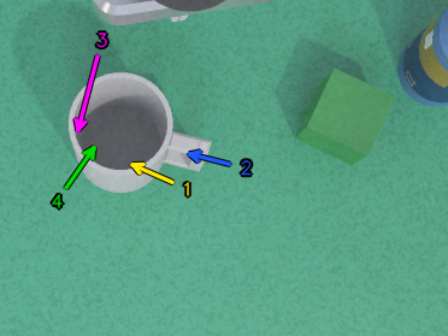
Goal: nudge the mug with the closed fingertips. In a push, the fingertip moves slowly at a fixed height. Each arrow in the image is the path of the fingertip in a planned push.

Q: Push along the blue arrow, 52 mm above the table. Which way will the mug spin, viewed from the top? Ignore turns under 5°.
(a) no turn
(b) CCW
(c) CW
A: a
